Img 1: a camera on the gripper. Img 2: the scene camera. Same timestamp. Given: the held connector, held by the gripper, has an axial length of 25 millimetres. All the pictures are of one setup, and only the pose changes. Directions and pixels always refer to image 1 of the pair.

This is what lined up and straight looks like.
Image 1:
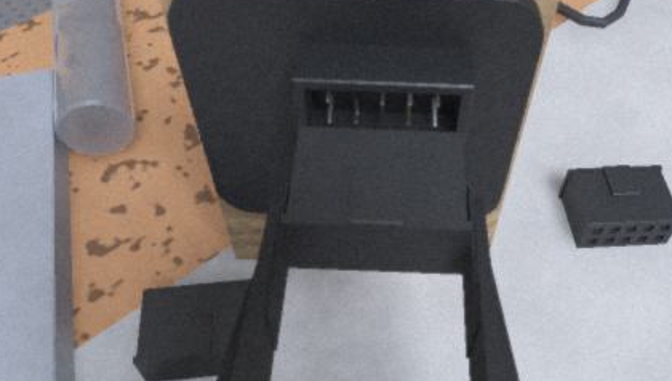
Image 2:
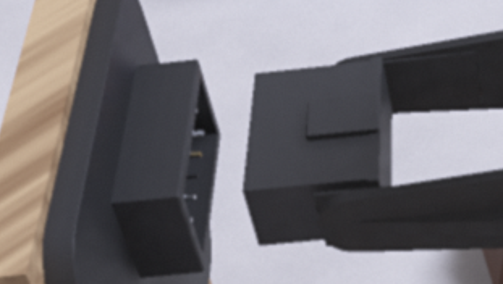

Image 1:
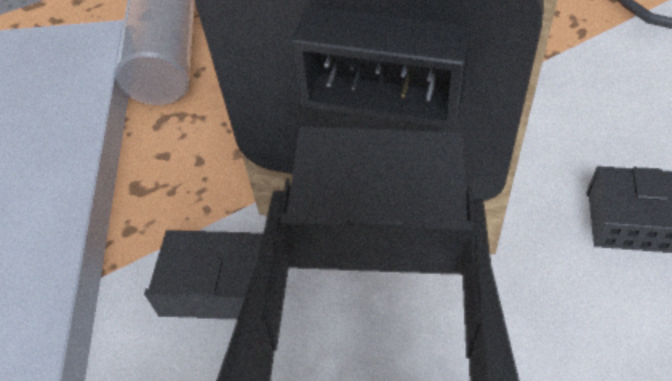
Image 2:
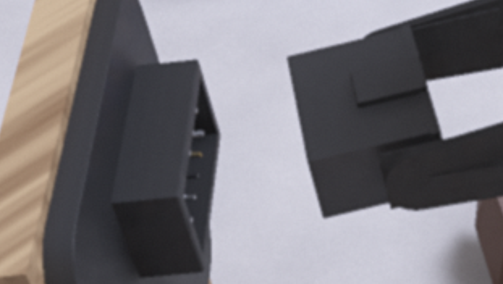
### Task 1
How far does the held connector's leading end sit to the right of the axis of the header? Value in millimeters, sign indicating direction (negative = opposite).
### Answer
5.1
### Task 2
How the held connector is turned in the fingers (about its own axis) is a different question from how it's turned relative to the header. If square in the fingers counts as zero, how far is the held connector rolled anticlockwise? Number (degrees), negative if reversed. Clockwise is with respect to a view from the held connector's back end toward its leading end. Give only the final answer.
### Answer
0
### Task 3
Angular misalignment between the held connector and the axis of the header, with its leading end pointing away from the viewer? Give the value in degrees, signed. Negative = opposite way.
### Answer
4
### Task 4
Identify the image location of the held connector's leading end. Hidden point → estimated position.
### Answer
[380, 153]
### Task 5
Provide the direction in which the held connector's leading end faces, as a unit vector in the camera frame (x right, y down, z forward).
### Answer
[0.03, -0.81, 0.58]
